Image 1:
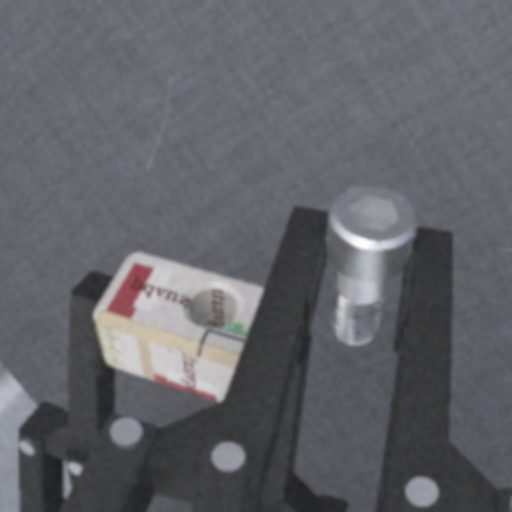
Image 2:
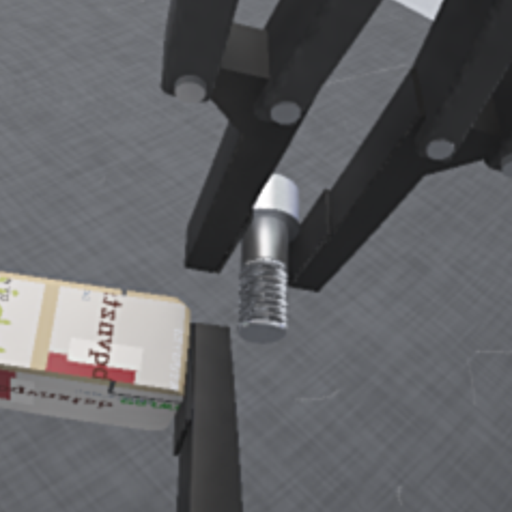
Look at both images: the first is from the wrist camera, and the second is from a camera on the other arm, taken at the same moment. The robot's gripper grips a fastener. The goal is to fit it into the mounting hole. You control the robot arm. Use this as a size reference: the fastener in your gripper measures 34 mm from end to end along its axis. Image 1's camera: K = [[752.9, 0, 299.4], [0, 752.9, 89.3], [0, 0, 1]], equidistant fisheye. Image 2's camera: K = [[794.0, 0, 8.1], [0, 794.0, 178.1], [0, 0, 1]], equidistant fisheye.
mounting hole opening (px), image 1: (212, 304)
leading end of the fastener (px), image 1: (353, 326)
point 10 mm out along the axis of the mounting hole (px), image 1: (211, 274)
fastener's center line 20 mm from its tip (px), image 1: (365, 264)
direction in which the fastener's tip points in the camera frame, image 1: [-0.05, 0.81, 0.59]
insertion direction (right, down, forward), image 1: [-0.05, 0.81, 0.59]
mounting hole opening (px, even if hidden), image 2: (110, 314)
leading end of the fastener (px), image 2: (262, 333)
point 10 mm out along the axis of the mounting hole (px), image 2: (117, 268)
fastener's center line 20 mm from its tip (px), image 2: (263, 246)
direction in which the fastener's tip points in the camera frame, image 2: [-0.18, 0.80, -0.57]
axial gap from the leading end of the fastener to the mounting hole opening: 2 mm
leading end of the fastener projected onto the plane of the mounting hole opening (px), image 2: (261, 341)
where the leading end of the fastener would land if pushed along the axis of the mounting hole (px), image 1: (353, 331)
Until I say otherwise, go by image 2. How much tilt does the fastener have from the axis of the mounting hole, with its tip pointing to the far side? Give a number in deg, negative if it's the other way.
0.0
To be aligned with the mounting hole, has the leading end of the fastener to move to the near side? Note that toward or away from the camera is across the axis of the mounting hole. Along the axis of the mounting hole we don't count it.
yes
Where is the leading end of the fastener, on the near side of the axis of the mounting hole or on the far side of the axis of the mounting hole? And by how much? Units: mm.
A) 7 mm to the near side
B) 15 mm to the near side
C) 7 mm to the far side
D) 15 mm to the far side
C
